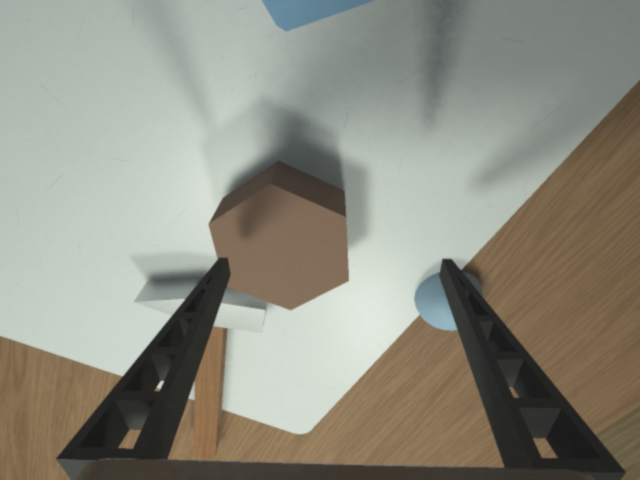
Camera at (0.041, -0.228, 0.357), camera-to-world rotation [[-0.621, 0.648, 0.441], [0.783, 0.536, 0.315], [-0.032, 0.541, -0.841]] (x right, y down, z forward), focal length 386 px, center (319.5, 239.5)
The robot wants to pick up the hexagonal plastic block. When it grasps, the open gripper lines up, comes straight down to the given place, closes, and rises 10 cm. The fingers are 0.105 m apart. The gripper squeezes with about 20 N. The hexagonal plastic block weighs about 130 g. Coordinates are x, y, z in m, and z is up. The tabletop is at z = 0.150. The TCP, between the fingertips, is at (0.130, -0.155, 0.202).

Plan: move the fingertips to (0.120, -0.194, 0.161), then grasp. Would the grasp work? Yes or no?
No

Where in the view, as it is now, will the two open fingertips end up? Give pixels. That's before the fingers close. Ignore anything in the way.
(195, 173) and (387, 172)

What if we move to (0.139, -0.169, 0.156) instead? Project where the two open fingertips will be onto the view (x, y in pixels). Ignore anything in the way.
(219, 217) and (395, 217)

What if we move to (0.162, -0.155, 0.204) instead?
(197, 304) and (395, 306)
